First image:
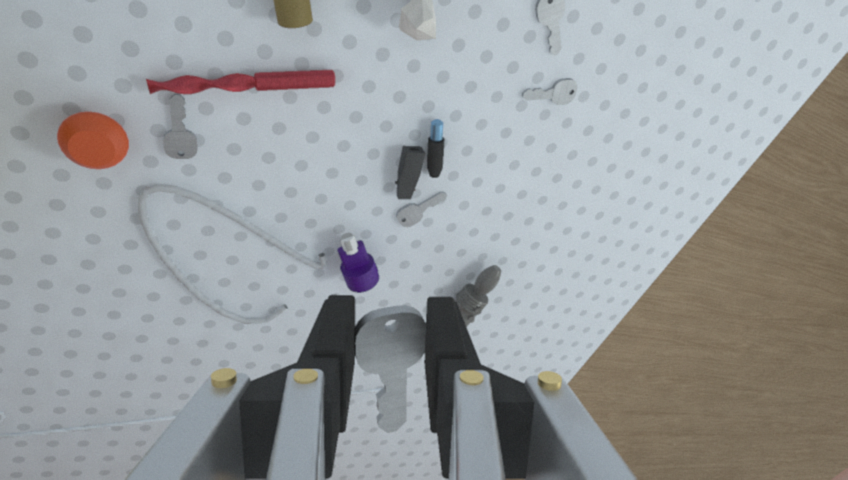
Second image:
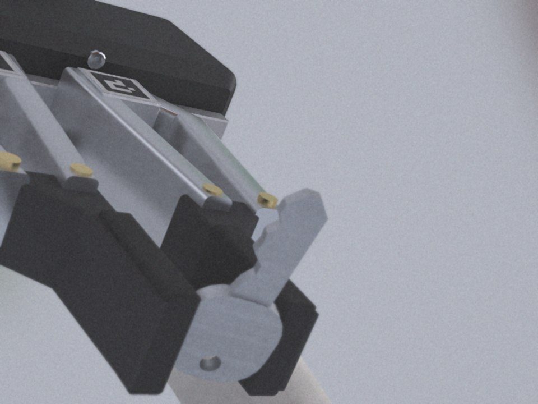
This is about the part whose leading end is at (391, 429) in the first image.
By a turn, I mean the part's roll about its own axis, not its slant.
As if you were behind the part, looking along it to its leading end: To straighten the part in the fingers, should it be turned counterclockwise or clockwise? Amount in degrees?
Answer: Clockwise, 16°
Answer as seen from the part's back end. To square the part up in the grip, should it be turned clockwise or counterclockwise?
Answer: Clockwise
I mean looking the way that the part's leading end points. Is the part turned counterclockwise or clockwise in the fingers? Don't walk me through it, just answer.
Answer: Counterclockwise
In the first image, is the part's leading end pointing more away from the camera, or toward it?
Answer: Away
